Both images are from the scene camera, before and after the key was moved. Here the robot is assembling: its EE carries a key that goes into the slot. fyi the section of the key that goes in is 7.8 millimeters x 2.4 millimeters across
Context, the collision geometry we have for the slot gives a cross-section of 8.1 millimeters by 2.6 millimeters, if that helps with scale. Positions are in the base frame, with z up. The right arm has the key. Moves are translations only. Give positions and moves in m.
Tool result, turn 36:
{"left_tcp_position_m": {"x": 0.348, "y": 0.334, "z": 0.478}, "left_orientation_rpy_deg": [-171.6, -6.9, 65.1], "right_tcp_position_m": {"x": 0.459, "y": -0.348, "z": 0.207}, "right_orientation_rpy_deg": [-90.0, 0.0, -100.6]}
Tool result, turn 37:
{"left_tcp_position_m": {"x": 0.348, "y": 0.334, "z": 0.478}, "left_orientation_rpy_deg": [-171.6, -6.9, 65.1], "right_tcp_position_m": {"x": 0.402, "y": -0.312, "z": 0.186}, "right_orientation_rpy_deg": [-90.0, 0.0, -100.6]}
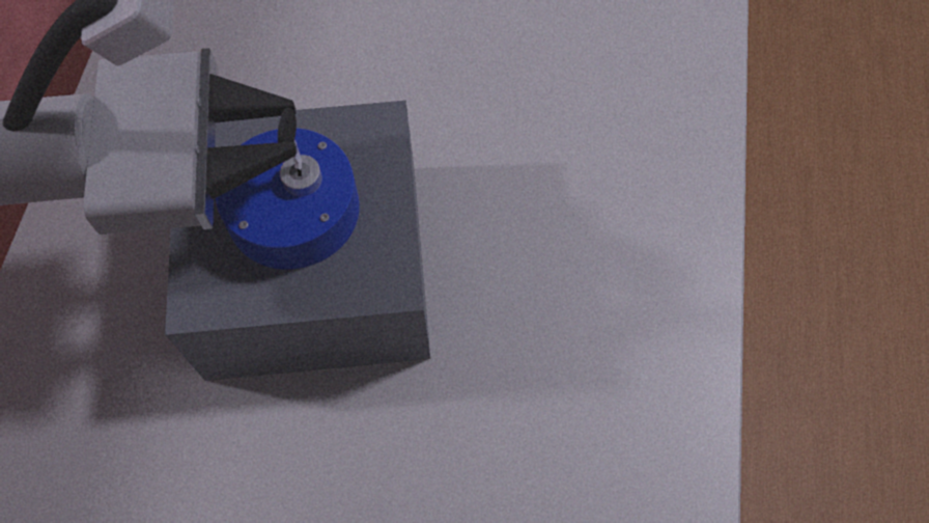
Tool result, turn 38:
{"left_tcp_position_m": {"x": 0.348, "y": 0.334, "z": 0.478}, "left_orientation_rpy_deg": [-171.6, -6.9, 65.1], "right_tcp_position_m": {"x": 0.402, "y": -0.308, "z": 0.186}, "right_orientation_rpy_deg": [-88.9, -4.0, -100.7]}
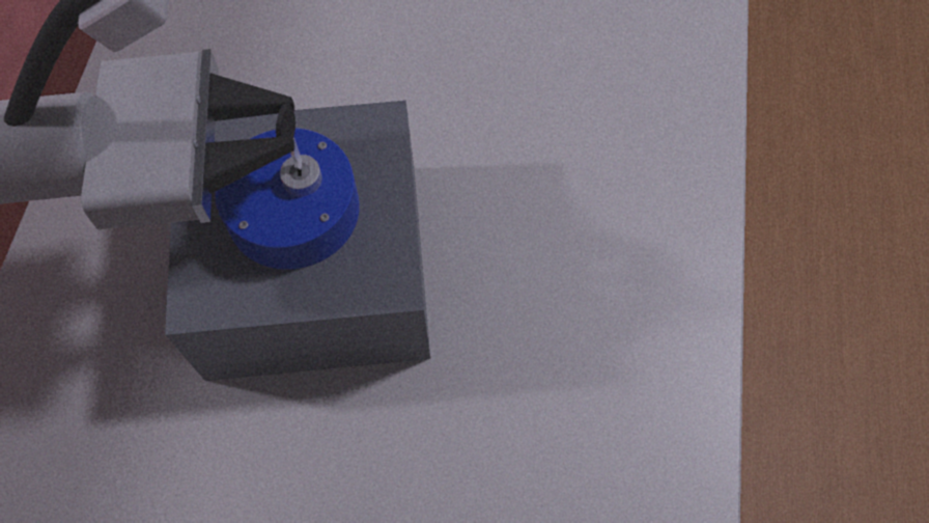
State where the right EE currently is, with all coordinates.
{"x": 0.402, "y": -0.308, "z": 0.186}
